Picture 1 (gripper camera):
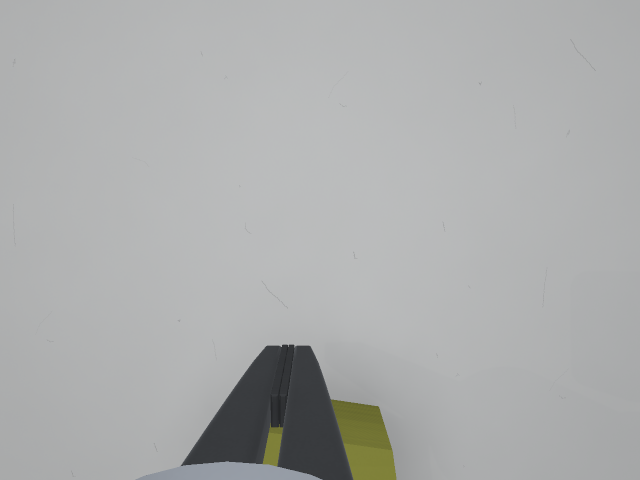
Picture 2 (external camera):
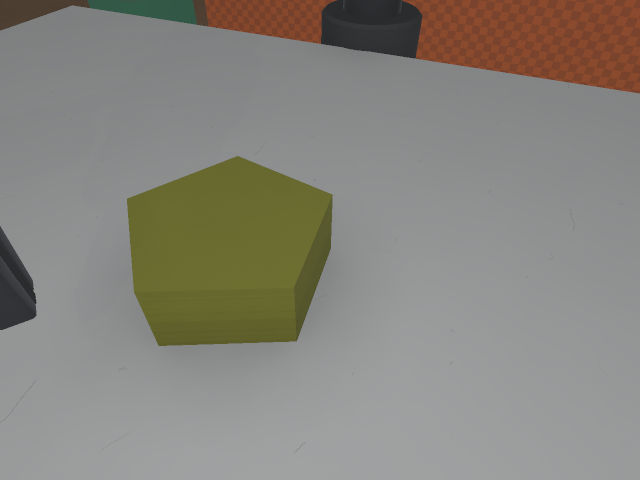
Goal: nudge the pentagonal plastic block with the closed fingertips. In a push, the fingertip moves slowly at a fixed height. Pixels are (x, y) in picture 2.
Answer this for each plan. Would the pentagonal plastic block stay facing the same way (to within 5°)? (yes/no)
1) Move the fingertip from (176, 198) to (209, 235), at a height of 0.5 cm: yes
